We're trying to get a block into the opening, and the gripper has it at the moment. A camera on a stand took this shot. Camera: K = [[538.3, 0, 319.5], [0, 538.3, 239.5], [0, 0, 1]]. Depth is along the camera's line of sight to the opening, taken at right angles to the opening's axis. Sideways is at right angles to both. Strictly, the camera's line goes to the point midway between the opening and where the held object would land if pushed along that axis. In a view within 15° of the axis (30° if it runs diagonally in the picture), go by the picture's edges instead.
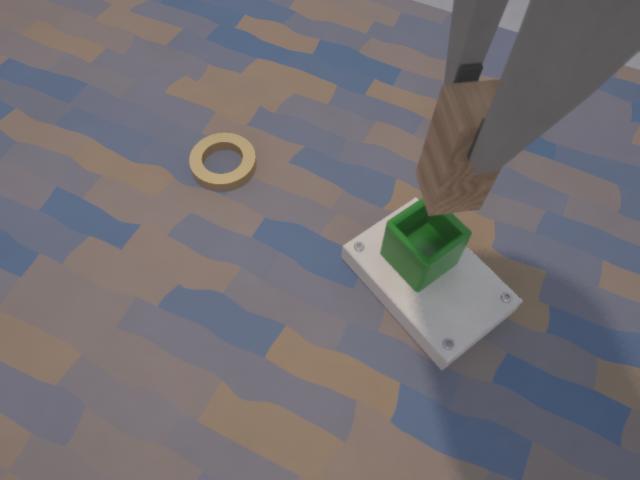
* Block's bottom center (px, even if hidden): [446, 192]
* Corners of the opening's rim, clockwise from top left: [395, 223], [430, 200], [463, 231], [428, 257]
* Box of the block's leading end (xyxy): [417, 170, 477, 215]
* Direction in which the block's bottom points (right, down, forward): [-0.03, 0.50, 0.86]
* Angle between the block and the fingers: 0 degrees
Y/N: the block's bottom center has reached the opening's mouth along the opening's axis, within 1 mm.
No
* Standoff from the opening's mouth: 32 mm
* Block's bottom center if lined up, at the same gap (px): [445, 182]
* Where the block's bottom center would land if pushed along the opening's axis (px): [430, 236]
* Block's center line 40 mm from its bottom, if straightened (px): [474, 115]
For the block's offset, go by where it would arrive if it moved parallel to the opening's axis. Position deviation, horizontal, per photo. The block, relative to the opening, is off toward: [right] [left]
Right
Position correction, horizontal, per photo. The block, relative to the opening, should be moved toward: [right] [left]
Left
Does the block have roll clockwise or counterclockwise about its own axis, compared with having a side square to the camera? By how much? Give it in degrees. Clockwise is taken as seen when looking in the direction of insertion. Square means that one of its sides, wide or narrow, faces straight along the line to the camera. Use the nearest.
Counterclockwise, 34 degrees
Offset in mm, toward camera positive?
4 mm
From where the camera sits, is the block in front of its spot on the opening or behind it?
in front
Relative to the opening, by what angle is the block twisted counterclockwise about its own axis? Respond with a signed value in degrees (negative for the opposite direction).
-28
